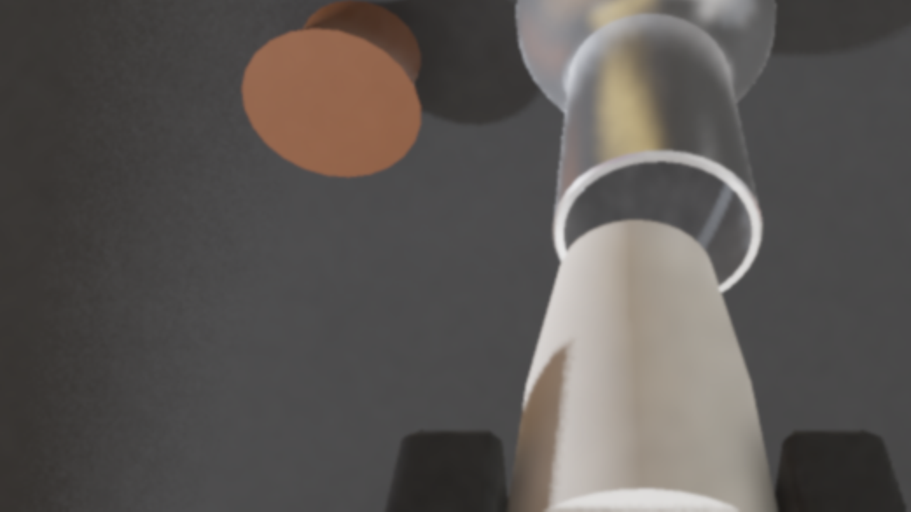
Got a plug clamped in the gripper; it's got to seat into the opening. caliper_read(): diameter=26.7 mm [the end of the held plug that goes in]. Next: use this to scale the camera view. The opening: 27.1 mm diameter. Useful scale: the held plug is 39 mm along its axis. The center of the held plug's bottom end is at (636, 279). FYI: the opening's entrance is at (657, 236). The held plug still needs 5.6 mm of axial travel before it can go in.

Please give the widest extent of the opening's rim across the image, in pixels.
189
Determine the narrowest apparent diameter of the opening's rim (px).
142
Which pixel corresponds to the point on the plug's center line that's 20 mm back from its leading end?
(638, 404)
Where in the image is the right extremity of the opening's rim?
(752, 234)
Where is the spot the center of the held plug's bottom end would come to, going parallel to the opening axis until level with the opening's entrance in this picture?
(635, 250)
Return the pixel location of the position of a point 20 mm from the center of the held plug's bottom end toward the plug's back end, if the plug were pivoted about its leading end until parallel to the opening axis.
(638, 404)
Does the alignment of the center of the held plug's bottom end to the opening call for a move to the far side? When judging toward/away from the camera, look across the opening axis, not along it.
No
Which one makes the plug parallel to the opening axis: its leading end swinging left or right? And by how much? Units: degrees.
0.0°
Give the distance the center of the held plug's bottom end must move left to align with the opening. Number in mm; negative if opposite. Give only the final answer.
-3.2
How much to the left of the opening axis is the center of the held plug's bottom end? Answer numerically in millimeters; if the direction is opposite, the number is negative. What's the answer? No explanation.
3.2
